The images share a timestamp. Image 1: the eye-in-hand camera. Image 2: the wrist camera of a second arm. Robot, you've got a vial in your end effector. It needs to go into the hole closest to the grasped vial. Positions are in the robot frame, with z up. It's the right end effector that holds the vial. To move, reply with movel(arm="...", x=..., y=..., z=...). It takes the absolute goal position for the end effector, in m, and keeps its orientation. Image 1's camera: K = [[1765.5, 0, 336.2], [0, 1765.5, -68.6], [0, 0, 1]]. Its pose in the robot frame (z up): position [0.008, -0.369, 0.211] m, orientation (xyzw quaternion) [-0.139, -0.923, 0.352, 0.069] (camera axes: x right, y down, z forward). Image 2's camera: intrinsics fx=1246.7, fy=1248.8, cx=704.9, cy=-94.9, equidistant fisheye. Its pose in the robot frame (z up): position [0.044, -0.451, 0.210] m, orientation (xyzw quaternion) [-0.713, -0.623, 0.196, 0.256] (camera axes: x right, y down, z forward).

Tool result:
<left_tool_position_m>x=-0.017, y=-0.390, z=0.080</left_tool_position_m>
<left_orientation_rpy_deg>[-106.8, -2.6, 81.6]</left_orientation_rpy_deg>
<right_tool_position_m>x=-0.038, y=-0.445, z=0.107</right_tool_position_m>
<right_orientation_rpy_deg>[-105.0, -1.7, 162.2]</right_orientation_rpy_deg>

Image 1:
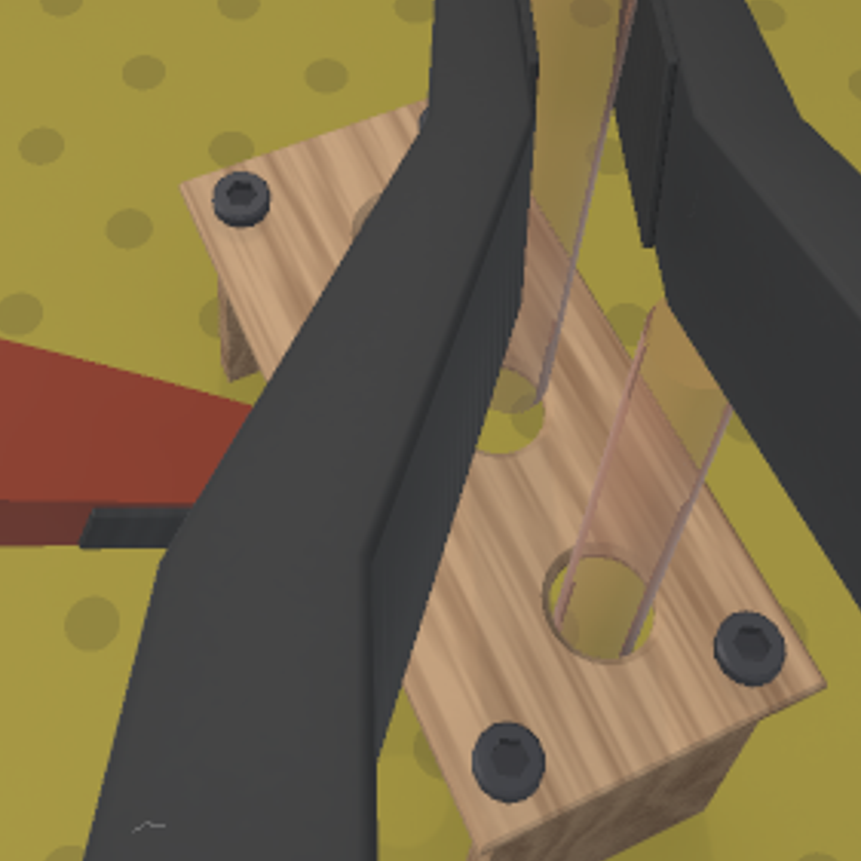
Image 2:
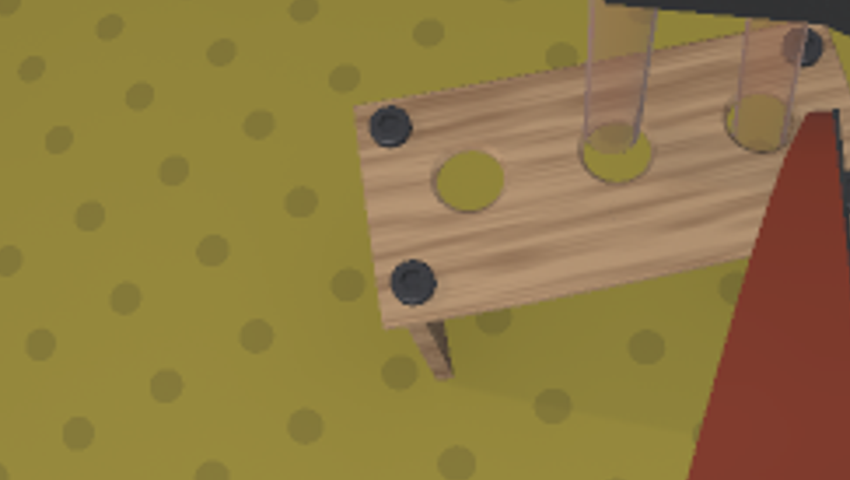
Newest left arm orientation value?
[-106.8, -2.6, 81.6]

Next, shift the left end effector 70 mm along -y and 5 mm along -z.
movel(arm="left", x=-0.017, y=-0.460, z=0.075)

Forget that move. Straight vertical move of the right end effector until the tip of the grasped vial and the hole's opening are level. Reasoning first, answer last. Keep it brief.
Now at x=-0.038, y=-0.445, z=0.107
Move by x=0.000, y=0.000, z=-0.004
x: -0.038 + 0.000 = -0.038
y: -0.445 + 0.000 = -0.445
z: 0.107 - 0.004 = 0.103
Answer: movel(arm="right", x=-0.038, y=-0.445, z=0.103)
